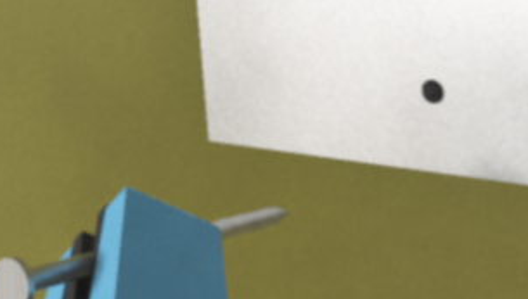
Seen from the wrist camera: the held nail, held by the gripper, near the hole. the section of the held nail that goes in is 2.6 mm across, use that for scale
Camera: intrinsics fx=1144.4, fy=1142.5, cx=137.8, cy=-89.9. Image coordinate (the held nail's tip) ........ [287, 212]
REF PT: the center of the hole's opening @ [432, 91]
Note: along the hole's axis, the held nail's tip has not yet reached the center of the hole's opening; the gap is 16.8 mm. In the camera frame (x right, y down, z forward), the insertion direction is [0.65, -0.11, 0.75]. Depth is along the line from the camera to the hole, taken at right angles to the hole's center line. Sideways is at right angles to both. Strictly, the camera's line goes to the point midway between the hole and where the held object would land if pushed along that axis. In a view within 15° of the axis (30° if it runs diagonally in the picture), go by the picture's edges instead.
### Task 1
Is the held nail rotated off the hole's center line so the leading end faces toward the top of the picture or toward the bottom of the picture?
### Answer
Down
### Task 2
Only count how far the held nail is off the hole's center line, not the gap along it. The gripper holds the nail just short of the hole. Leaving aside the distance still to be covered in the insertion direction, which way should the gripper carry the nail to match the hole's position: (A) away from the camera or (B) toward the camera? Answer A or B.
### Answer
B
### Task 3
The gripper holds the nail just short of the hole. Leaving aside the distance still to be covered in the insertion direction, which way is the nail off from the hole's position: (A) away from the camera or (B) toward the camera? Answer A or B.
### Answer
A
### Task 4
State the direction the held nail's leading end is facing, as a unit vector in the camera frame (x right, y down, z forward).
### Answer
[0.65, 0.05, 0.76]
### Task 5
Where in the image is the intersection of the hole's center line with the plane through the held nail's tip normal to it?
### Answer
[375, 120]
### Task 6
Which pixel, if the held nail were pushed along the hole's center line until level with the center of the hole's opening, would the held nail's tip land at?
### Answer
[347, 178]
